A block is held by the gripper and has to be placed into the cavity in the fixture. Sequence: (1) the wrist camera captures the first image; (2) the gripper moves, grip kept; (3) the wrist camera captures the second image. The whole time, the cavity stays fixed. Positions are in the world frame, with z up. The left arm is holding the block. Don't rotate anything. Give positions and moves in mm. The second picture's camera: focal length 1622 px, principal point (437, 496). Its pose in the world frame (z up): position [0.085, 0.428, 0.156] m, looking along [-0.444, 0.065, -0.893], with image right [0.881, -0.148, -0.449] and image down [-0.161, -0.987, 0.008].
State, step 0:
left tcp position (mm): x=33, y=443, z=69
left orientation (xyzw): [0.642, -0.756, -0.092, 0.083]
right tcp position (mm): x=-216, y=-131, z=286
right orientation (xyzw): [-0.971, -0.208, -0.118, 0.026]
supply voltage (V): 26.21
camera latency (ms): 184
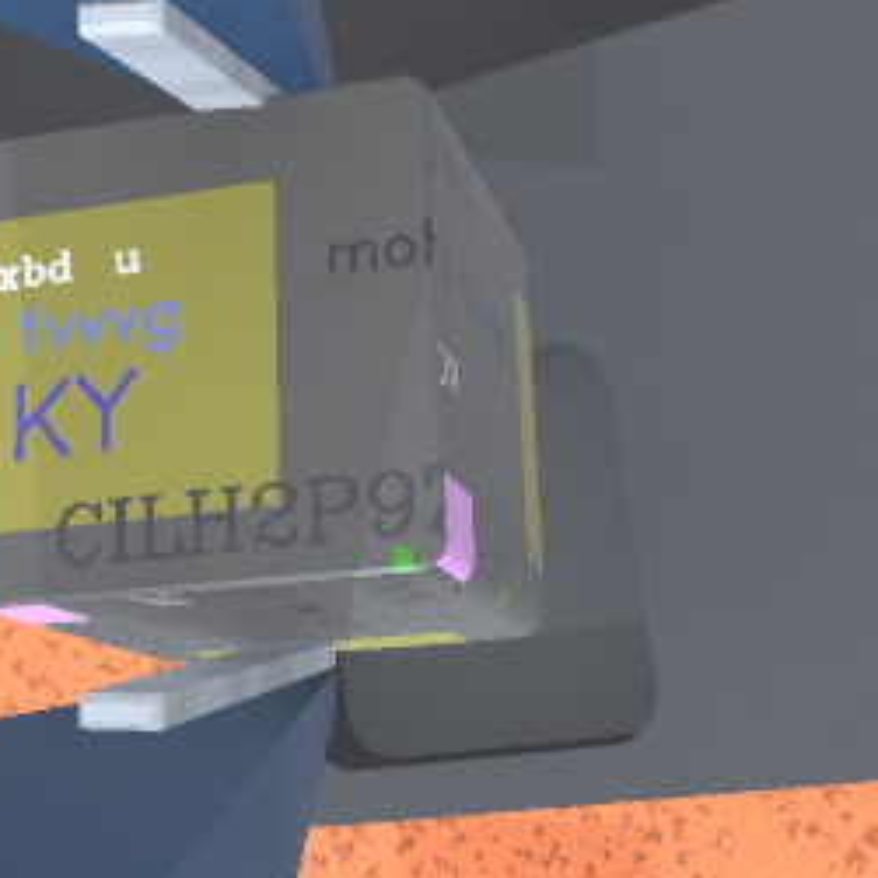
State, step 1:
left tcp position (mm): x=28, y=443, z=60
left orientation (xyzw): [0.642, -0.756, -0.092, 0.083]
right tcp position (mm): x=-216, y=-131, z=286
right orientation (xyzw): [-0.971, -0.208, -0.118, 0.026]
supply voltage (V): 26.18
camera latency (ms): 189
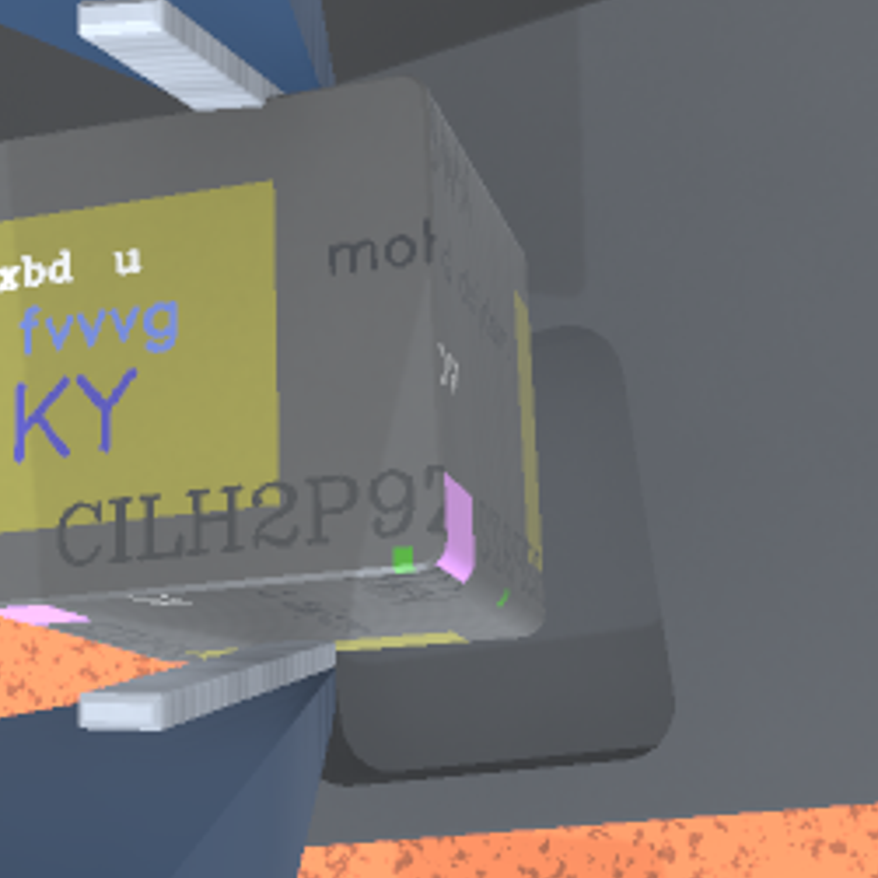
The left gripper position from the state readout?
x=28, y=443, z=60

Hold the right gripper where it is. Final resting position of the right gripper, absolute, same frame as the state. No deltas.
x=-216, y=-131, z=286

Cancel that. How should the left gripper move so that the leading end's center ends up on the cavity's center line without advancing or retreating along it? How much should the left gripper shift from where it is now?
x=-3, y=-9, z=0
